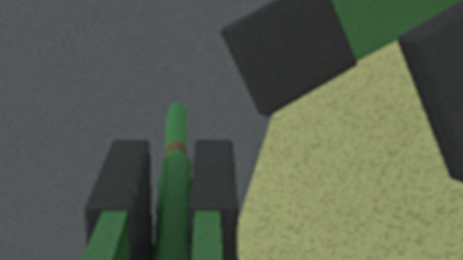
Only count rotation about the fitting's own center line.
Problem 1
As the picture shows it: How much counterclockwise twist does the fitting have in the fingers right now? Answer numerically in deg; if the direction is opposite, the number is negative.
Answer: -13
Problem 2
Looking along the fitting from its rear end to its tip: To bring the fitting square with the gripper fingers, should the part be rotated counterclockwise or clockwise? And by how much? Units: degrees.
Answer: Counterclockwise, 13 degrees
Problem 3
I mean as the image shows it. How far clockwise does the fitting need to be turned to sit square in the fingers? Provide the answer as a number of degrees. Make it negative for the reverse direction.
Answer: -13
